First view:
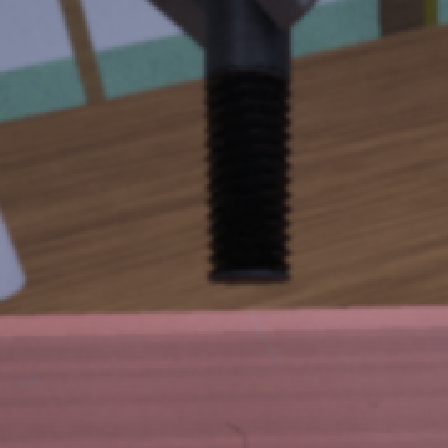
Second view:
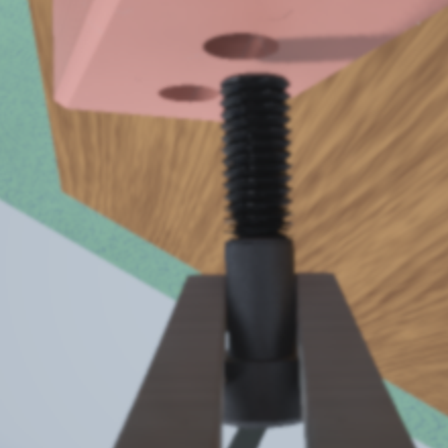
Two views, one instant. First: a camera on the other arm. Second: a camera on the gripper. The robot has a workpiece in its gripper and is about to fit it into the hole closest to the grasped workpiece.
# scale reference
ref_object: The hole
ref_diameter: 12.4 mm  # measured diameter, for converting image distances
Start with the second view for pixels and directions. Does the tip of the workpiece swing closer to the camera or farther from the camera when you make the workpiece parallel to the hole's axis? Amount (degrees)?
farther, 1.3°
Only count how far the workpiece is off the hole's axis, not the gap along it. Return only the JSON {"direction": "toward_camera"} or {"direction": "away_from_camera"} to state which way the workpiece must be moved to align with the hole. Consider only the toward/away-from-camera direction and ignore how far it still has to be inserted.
{"direction": "toward_camera"}
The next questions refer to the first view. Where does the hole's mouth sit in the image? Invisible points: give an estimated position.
(238,316)
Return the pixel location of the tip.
(249,281)
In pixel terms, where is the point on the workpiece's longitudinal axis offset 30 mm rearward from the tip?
(247,55)
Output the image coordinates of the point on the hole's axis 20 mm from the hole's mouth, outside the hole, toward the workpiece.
(233,163)
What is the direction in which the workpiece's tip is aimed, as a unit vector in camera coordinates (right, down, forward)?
[0.01, 1.00, 0.06]
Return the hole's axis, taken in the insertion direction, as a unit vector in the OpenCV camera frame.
[0.02, 1.00, 0.07]
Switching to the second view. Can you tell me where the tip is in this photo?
(254,81)
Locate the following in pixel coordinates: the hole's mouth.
(241,47)
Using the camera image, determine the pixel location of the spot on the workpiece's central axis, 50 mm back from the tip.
(263,385)
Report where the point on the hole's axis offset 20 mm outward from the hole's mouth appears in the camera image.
(243,171)
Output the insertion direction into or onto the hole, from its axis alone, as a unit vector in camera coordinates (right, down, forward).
[-0.02, -1.00, 0.02]
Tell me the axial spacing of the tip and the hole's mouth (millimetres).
4.8 mm
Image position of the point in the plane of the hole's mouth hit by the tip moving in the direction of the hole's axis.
(254,52)
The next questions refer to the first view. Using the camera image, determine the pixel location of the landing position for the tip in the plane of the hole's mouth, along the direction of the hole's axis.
(250,317)
